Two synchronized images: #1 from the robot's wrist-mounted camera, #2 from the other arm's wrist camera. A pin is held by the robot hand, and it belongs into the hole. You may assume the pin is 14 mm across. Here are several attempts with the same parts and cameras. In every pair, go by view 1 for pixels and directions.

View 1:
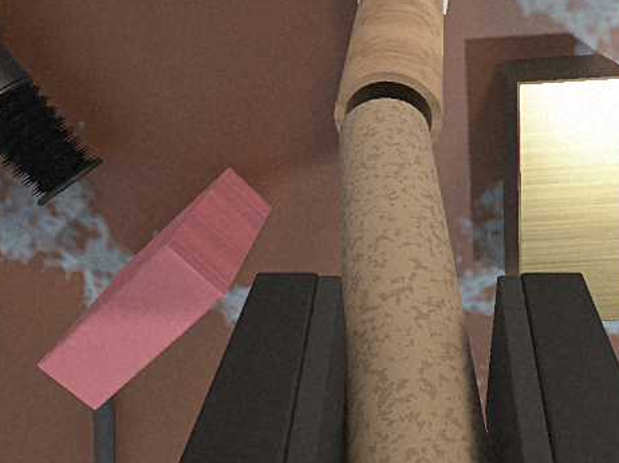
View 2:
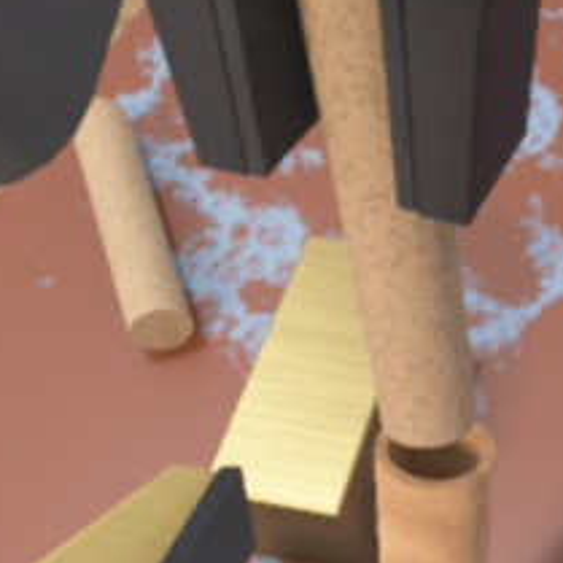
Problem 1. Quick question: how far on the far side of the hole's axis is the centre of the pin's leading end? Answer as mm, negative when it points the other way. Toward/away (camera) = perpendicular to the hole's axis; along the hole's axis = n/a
-2
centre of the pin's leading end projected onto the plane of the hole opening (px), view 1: (387, 108)

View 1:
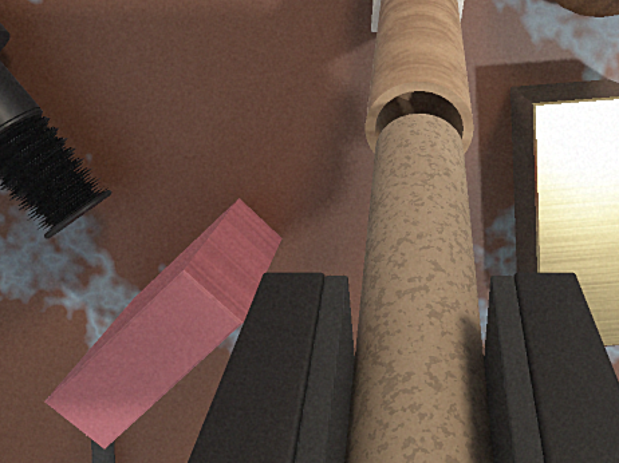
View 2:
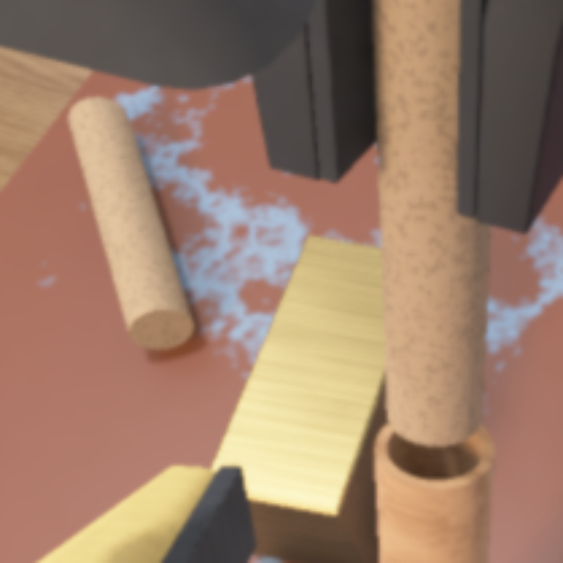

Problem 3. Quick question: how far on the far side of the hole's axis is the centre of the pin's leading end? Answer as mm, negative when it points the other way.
0
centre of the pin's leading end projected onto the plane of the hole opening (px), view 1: (419, 130)

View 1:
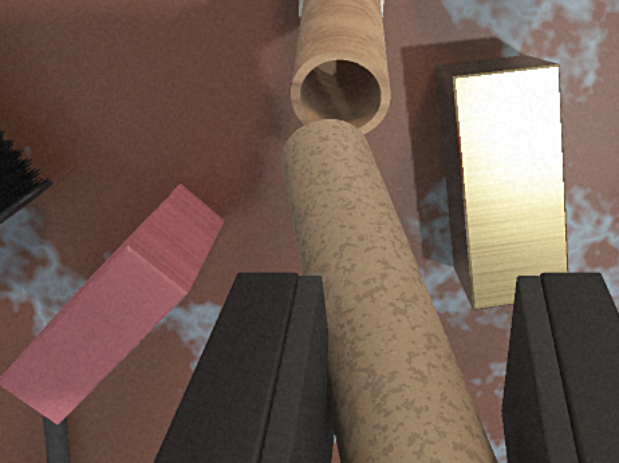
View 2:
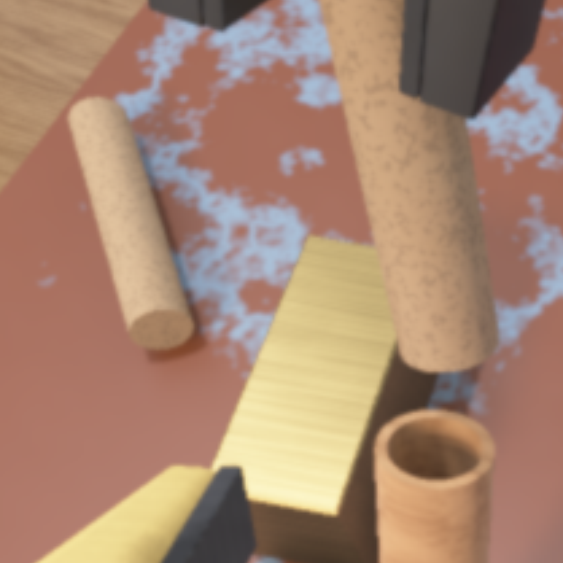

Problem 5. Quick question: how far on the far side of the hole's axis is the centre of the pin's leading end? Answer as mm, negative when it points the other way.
0
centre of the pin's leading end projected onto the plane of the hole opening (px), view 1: (328, 96)

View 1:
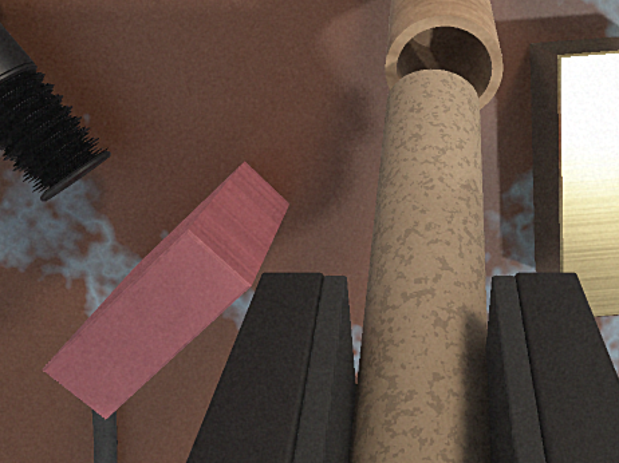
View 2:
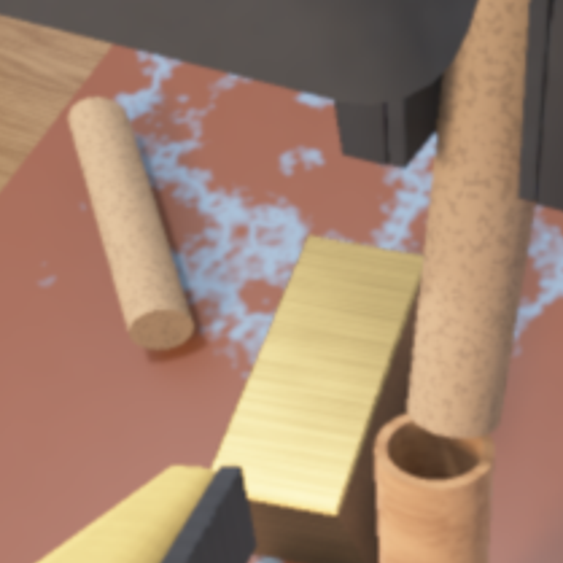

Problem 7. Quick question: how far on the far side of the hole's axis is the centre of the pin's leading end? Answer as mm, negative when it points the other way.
3
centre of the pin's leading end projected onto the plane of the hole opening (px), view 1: (432, 90)
